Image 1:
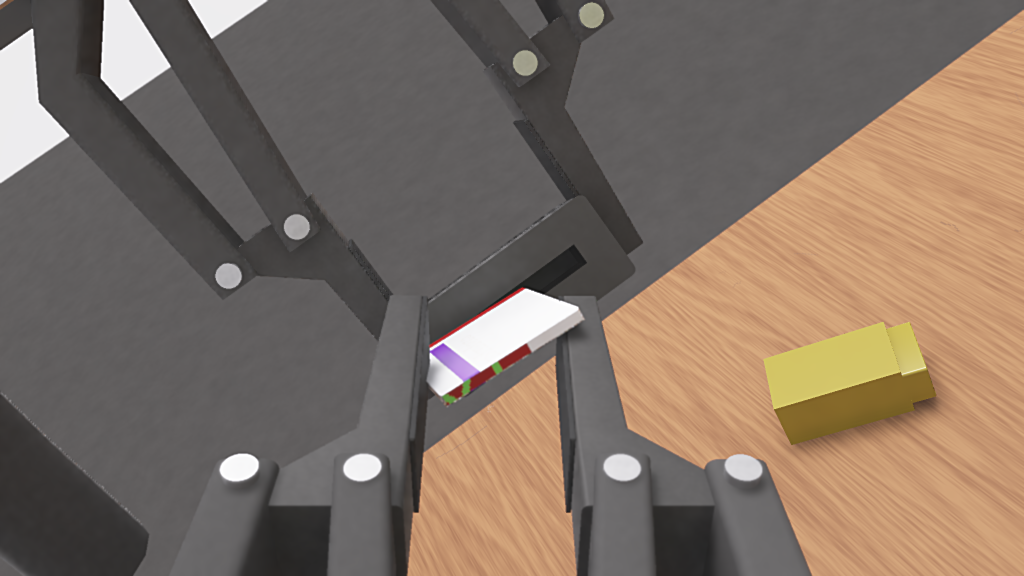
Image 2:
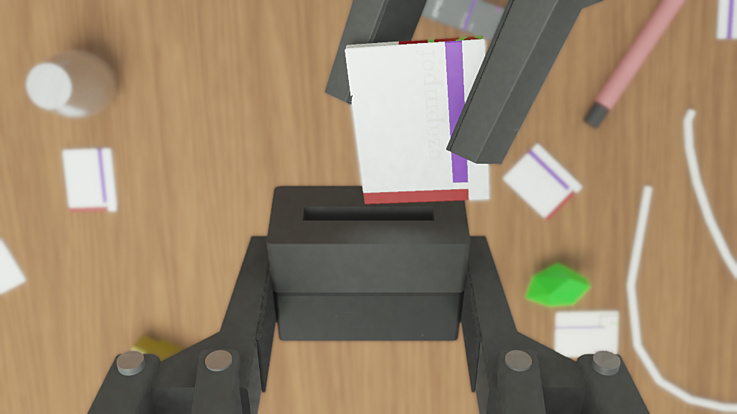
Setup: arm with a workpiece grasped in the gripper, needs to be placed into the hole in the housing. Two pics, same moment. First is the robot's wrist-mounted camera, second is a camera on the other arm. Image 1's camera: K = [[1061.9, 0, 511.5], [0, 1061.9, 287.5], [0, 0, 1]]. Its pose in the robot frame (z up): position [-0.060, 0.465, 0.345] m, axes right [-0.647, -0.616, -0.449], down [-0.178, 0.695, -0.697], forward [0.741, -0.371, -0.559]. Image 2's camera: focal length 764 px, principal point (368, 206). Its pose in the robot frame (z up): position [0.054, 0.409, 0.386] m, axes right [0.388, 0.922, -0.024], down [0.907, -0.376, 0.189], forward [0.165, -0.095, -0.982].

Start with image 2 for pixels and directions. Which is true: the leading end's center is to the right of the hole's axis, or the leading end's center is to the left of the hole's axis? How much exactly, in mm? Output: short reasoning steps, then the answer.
Leading end at (426, 199), hole at (368, 213)
Gap along the axis ≈ 5.0 mm
Pushed straight in, it lands at (425, 218)
Its miss has a component of 57.0 px to the right
Scale that way ≈ 5.02 px/mm
Offset = 57.0 / 5.02 = 11.4 mm
Answer: Right, 11.4 mm
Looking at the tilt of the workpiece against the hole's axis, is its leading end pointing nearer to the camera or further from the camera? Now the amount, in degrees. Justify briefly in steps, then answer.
Leading end at (426, 199)
30 mm back along its center line: (415, 53)
If it were straight, that would be at (435, 64)
The difference has a component of 14.3 px further from the camera
At about 3.01 px/mm, that's 14.3 / 3.01 = 4.8 mm
Its tail end leans asin(4.8 / 30) = 9° that way, so its leading end points nearer to the camera
Answer: Nearer, 9°
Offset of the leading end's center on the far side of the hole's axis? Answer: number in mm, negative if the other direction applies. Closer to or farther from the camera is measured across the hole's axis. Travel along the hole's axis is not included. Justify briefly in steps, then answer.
Leading end at (426, 199), hole at (368, 213)
Gap along the axis ≈ 5.0 mm
Pushed straight in, it lands at (425, 218)
Its miss has a component of 3.1 px nearer to the camera
Scale that way ≈ 3.36 px/mm
Offset = 3.1 / 3.36 = 0.9 mm
Answer: -0.9
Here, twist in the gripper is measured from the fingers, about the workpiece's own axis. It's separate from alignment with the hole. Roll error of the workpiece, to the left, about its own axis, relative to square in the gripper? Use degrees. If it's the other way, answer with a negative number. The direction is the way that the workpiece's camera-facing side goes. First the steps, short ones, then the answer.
Across its leading end, its midline runs from (365, 201) to (489, 197)
Square in the fingers, that would run from (376, 185) to (481, 214)
So it's rolled about 30° to the right
Answer: -30
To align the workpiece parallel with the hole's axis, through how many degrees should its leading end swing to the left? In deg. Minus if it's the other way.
7
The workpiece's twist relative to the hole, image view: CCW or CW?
CW
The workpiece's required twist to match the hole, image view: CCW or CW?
CCW
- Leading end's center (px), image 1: (467, 328)
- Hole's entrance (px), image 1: (522, 296)
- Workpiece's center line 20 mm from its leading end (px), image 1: (494, 344)
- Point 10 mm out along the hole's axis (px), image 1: (526, 298)
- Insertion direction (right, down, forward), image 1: [-0.07, -0.03, 1.00]
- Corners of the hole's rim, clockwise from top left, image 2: (304, 206), (432, 206), (434, 220), (302, 220)
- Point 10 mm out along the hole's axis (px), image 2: (368, 174)
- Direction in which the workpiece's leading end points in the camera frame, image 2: [0.11, 0.84, 0.53]
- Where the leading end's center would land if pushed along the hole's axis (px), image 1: (466, 326)
